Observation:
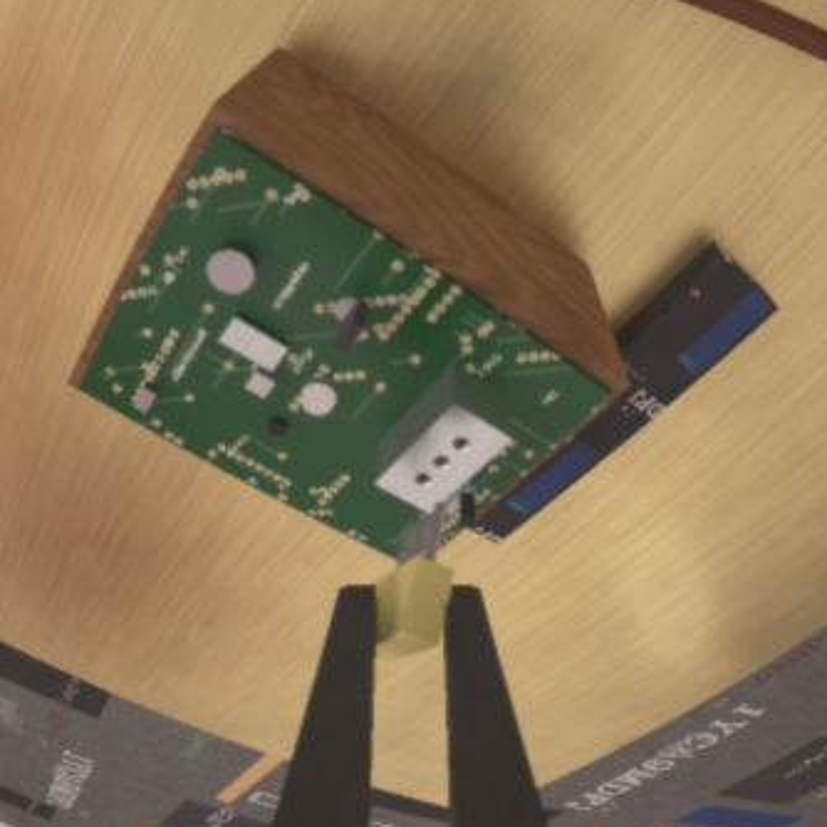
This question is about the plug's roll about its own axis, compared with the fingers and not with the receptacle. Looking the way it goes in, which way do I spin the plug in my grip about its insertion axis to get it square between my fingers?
Counterclockwise

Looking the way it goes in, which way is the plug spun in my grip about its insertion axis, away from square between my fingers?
Clockwise

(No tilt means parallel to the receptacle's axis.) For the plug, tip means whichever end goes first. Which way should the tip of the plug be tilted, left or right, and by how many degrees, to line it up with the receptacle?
Left, 10 degrees

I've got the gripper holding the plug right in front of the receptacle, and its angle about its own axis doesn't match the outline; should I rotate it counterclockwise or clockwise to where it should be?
Rotate it 8° clockwise.

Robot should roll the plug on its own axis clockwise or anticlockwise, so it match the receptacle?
clockwise

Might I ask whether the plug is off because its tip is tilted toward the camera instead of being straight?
Yes

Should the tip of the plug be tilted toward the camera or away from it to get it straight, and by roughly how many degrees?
Away from the camera, 17°

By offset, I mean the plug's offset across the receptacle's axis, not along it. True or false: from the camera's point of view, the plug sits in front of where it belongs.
False

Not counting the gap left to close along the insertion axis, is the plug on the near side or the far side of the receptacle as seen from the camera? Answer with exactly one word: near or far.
far

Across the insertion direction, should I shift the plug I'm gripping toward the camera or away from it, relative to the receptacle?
I should shift it toward the camera.

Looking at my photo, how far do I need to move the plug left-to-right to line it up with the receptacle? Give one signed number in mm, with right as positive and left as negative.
+2.2 mm

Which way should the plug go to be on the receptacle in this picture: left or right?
right
